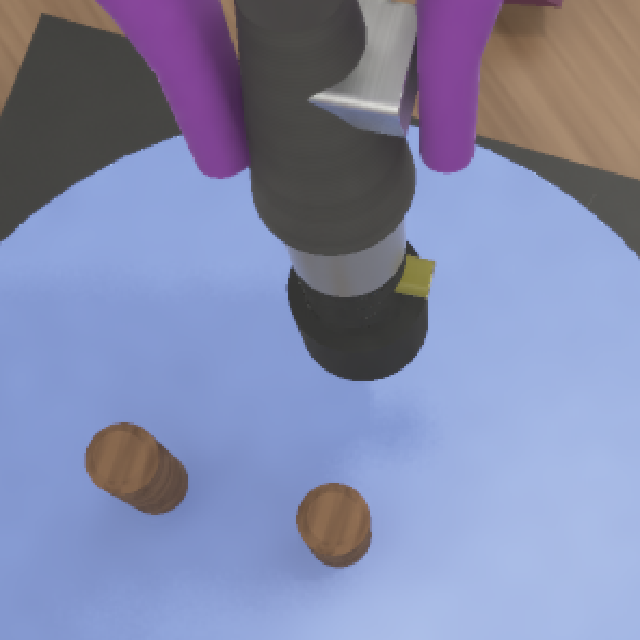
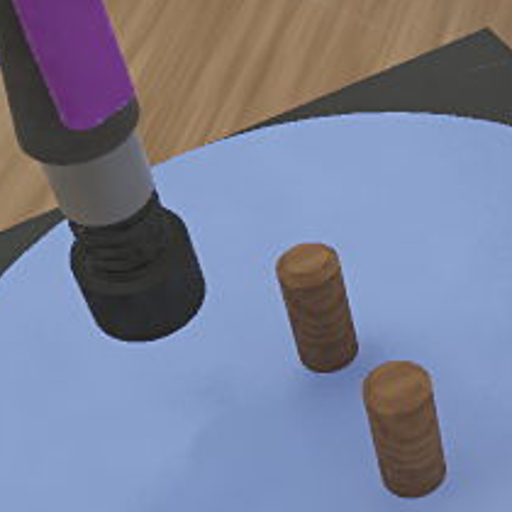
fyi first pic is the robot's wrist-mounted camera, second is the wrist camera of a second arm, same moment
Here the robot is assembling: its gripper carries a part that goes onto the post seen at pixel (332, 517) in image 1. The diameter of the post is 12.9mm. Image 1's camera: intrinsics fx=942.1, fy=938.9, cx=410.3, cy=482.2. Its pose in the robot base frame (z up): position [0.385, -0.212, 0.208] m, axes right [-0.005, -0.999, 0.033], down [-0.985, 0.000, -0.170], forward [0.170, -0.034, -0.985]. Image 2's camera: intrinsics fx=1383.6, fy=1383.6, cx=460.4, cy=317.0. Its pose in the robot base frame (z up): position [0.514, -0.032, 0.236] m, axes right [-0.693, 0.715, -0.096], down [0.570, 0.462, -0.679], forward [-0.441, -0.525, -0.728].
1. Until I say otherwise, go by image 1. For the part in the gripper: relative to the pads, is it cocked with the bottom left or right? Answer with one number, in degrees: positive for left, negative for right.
-1

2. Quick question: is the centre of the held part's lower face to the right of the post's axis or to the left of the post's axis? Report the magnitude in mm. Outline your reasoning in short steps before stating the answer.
Bottom at (364, 321), post at (332, 517)
Gap along the axis ≈ 10.7 mm
Pushed straight on, it lands at (365, 341)
Its miss has a component of 30.4 px right
Scale that way ≈ 5.71 px/mm
Offset = 30.4 / 5.71 = 5.3 mm
So: 5.3 mm right

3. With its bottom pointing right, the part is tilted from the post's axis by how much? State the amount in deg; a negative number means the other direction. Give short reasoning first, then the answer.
Bottom at (364, 321)
50 mm back along its center line: (328, 156)
If it were straight, that would be at (357, 174)
The difference has a component of 29.8 px left
At about 8.7 px/mm, that's 29.8 / 8.7 = 3.4 mm
Its rear end leans asin(3.4 / 50) = 4° that way, so its bottom points right
So: 4

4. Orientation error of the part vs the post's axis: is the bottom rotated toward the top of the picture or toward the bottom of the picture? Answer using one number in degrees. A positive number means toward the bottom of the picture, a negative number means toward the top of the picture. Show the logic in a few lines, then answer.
Bottom at (364, 321)
50 mm back along its center line: (328, 156)
If it were straight, that would be at (357, 174)
The difference has a component of 17.6 px toward the top of the picture
At about 8.03 px/mm, that's 17.6 / 8.03 = 2.2 mm
Its rear end leans asin(2.2 / 50) = 3° that way, so its bottom points toward the bottom of the picture
So: 3

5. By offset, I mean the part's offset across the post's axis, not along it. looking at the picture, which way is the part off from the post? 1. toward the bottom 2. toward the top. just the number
2

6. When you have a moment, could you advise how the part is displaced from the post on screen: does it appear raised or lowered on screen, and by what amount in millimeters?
Raised, 31.7 mm
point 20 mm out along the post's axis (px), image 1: (326, 499)
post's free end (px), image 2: (305, 257)
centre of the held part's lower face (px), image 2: (149, 297)
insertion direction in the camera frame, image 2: [0.10, 0.68, 0.73]
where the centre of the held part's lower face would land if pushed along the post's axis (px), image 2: (163, 336)
